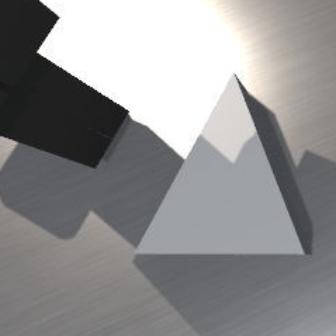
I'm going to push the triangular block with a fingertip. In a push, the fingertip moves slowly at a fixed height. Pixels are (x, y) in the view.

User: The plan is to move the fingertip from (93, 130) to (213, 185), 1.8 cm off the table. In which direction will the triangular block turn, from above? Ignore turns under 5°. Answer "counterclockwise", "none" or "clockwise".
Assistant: none
